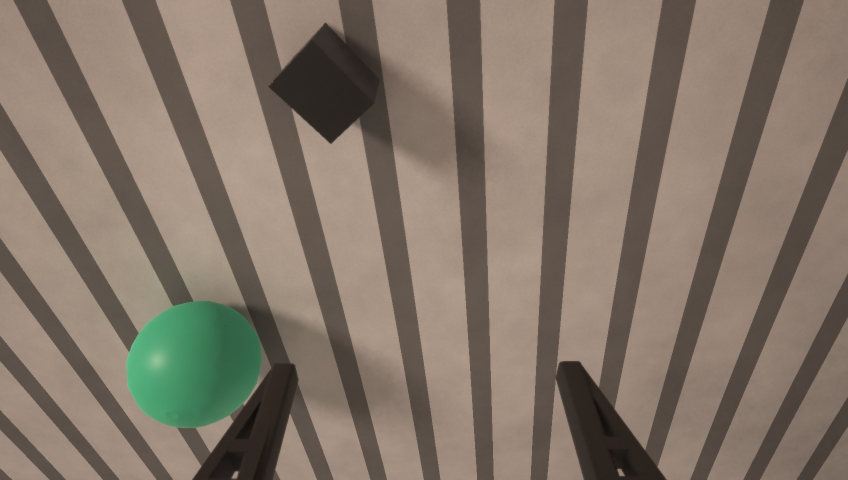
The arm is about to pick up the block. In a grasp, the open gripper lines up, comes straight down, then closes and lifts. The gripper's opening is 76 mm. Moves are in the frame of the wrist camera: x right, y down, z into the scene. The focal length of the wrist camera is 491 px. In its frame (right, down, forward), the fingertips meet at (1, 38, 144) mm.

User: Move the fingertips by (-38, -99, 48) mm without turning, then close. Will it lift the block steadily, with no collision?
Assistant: Yes.
